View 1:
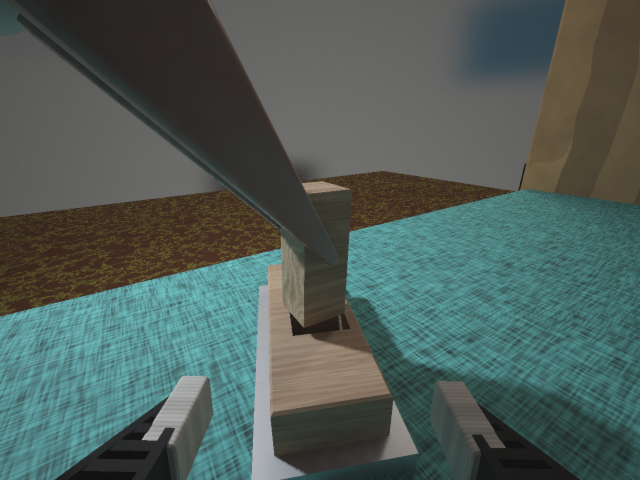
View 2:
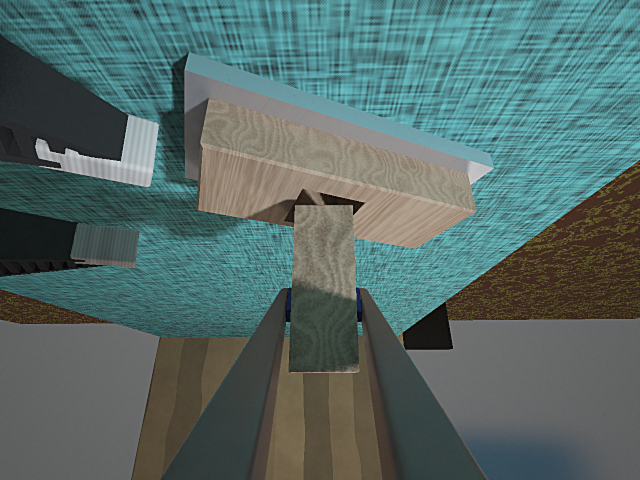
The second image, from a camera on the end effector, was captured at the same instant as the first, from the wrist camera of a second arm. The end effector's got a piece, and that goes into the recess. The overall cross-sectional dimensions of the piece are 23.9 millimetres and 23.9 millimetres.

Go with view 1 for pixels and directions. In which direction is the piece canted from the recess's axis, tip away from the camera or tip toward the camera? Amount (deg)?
0.7° toward

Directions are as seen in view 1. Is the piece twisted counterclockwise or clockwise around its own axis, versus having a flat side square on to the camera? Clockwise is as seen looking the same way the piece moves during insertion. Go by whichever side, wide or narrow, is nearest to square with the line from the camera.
Counterclockwise

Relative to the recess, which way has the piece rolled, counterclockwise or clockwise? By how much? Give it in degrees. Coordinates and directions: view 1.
22.0° counterclockwise

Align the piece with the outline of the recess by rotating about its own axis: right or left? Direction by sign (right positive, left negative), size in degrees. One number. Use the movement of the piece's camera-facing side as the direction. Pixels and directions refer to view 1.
-22.0

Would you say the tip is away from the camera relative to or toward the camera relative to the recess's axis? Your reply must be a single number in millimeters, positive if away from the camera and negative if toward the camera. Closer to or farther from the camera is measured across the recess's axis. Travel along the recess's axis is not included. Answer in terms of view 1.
-0.6

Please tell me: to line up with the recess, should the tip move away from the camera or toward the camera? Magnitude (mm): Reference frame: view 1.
0.6 mm away
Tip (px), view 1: [312, 308]
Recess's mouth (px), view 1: [317, 314]
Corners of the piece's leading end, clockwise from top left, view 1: [282, 304], [319, 292], [344, 313], [304, 328]
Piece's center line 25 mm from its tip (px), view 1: [313, 266]
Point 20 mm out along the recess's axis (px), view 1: [316, 282]
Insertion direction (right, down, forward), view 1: [0.02, 0.93, 0.36]
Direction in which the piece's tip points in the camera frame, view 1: [-0.02, 0.94, 0.35]
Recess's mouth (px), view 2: [322, 212]
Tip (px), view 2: [323, 218]
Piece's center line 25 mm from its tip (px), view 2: [323, 271]
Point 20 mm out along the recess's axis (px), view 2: [322, 252]
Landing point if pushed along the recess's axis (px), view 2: [323, 209]
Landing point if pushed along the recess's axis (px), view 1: [313, 315]

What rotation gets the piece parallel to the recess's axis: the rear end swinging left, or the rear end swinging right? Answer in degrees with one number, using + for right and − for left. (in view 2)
+0.4
